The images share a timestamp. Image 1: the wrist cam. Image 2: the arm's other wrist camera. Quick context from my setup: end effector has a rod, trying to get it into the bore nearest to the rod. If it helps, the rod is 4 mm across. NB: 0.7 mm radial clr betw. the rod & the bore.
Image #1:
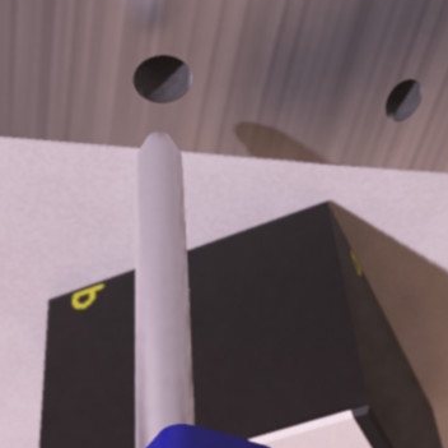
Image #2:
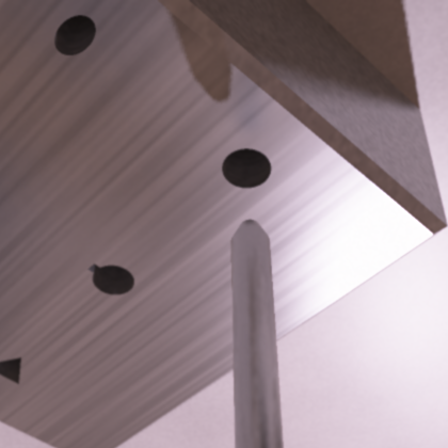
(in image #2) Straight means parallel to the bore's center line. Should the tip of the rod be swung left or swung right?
It should be swung right.
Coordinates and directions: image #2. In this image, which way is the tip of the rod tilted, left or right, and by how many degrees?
Left, 1.6 degrees
